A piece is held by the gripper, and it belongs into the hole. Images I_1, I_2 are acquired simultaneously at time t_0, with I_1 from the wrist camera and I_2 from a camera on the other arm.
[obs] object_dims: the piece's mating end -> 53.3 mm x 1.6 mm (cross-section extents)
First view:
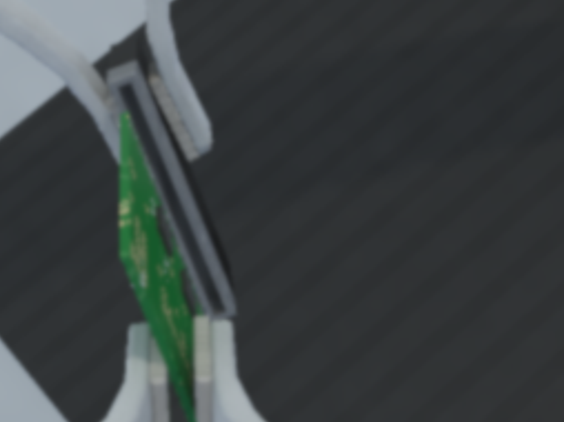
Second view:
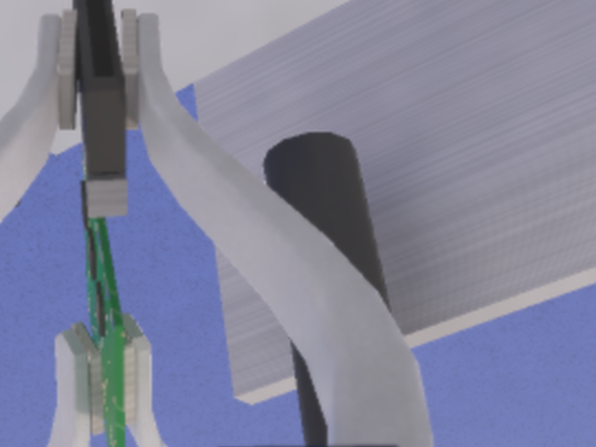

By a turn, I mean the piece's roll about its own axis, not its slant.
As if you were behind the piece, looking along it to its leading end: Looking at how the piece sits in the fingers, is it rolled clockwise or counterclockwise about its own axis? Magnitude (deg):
counterclockwise, 15°
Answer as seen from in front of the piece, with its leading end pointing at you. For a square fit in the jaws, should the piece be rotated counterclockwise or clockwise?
counterclockwise
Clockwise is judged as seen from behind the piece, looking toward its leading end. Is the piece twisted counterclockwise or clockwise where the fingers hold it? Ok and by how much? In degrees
counterclockwise, 15°
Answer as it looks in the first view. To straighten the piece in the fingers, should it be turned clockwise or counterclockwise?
clockwise
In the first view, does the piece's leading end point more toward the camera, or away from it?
away
